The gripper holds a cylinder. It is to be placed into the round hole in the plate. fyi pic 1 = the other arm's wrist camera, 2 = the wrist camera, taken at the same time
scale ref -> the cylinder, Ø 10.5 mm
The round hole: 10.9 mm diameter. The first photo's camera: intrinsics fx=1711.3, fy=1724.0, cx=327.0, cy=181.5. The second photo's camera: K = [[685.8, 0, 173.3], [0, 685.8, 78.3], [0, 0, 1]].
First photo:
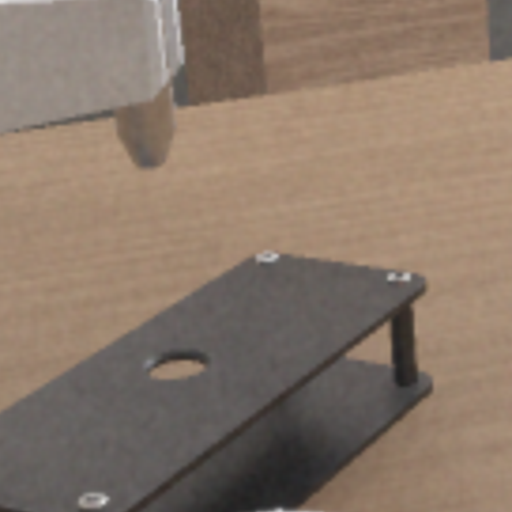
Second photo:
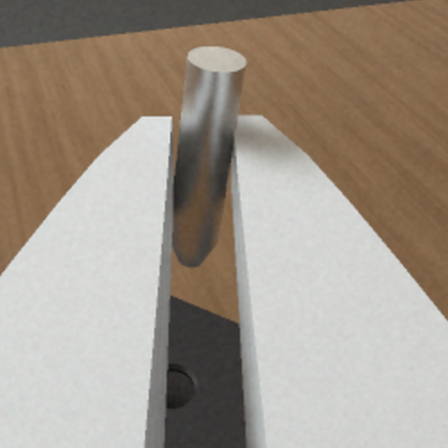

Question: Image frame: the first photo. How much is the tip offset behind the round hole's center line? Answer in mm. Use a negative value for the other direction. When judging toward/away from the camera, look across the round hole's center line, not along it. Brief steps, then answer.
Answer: The first photo: tip at [150, 163], round hole at [176, 364]
The second photo: tip at [190, 258], round hole at [171, 385]
Let g be the gap along the axis, d the offset away from the first photo's camera, and s the offset to the right in the first photo
s ≈ -0.5 mm
In the first photo it looks 35.1 mm out along the axis: 0.91 g + 0.41 d = 35.1
In the second photo it looks 3.1 mm across the axis (right is positive): -0.98 d - 0.22 s = 3.1
Solving: g = 39.9 mm, d = -3.1 mm
Answer: -3.1
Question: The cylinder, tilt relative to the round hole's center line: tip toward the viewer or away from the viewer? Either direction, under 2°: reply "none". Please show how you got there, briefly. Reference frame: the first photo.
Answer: If it were straight, the cylinder would be seen about 73° from end-on
It's seen about 69° from end-on
Its top leans 73 - 69 = 4° toward the viewer, so its tip points away from the viewer
Answer: Away
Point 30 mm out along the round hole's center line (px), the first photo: [158, 209]
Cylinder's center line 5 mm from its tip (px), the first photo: [147, 136]
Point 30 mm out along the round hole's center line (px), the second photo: [174, 292]
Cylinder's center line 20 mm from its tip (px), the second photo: [200, 180]
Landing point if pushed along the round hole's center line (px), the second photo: [184, 385]
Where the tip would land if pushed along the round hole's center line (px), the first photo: [174, 371]
